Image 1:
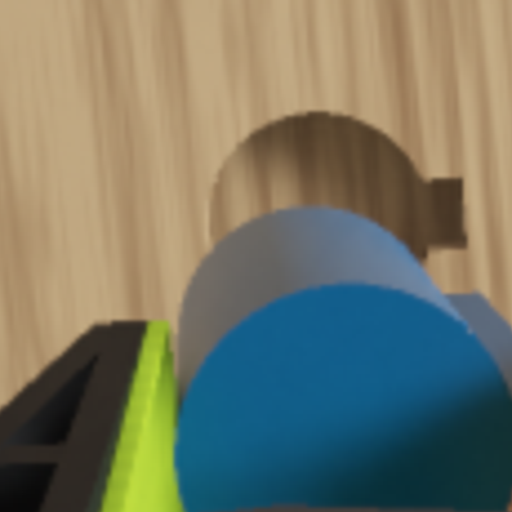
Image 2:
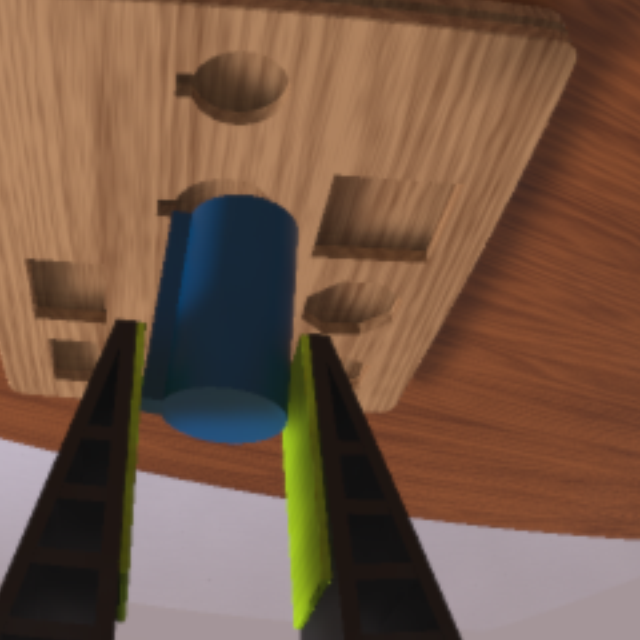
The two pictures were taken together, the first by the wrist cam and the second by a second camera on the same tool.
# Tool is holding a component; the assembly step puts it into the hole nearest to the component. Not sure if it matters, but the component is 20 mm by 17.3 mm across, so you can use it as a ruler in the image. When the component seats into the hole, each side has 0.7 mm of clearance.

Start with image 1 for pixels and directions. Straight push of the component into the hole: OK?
No. Tilt the component's tail end 5° left, pivoting on its tip. Shift the component 3 mm up in the image. Then guide it straight in.
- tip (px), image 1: [308, 337]
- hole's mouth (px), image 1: [318, 225]
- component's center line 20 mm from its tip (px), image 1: [330, 402]
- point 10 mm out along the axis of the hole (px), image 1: [315, 242]
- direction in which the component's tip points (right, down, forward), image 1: [-0.05, -0.18, 0.98]
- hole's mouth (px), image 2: [240, 89]
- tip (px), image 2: [243, 230]
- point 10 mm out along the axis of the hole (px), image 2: [240, 126]
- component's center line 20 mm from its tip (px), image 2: [231, 339]
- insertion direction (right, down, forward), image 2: [0.02, -0.75, 0.66]
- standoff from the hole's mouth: 36 mm
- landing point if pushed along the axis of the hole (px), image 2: [242, 79]
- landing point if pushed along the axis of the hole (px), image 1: [319, 255]
